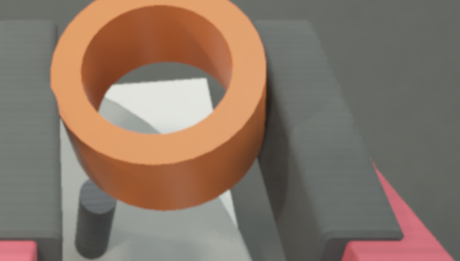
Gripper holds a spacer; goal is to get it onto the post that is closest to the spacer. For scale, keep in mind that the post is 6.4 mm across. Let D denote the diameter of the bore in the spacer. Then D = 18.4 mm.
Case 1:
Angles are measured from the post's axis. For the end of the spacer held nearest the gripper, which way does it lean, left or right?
left
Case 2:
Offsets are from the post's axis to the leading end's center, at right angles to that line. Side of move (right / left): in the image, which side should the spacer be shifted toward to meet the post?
Left
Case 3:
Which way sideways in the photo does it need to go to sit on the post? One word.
left
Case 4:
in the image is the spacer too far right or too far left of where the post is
too far right
